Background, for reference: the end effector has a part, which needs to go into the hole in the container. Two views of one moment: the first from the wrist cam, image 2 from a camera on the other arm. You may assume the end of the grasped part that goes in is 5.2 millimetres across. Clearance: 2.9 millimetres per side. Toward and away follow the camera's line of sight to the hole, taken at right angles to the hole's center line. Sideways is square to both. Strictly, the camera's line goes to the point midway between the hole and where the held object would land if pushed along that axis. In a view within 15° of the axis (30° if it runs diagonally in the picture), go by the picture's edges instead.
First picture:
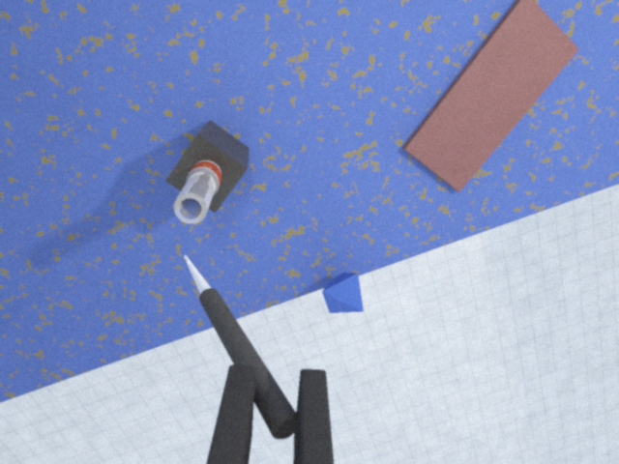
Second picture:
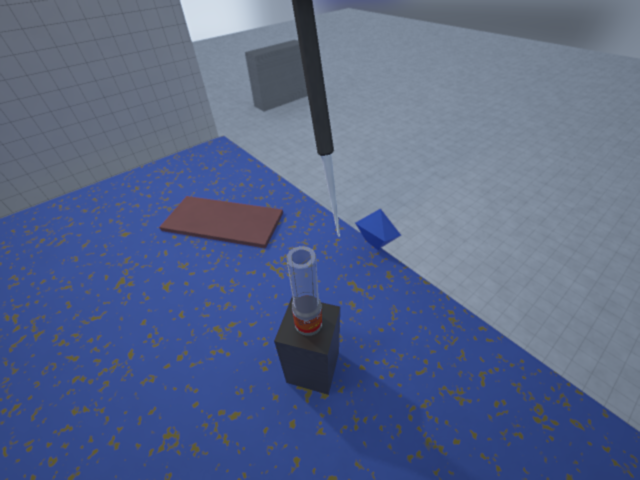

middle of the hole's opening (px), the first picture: (190, 208)
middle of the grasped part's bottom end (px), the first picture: (185, 256)
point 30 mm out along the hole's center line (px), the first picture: (180, 230)
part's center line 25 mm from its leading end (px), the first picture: (197, 277)
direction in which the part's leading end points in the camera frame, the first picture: [-0.46, -0.32, 0.83]
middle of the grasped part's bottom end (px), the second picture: (339, 236)
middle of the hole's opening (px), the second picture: (301, 256)
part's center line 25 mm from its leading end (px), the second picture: (332, 191)
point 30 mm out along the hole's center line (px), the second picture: (296, 215)
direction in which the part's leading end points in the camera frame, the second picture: [0.17, 0.88, 0.44]
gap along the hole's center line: 10.2 mm
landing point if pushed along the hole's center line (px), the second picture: (338, 249)
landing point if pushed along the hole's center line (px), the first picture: (188, 248)

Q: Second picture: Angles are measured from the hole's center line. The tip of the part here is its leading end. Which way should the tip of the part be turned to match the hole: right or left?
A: Left

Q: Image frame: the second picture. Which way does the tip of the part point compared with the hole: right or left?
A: Right

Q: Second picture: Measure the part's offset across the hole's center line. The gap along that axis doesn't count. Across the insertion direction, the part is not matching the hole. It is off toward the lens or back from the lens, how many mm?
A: Back from the lens, 4.5 mm.

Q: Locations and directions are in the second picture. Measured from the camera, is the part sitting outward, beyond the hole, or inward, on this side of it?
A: Outward

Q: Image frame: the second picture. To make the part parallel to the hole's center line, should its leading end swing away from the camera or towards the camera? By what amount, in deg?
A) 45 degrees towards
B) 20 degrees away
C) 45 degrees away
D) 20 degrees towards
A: B

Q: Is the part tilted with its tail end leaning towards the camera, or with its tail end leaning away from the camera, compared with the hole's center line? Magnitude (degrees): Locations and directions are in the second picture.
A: 20 degrees away

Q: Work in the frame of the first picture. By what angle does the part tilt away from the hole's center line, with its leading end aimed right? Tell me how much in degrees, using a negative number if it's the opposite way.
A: -19

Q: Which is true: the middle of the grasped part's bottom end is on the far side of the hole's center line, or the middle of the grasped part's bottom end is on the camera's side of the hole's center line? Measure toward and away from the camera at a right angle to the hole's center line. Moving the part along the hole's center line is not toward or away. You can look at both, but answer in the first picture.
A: far side

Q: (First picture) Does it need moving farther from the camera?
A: No.
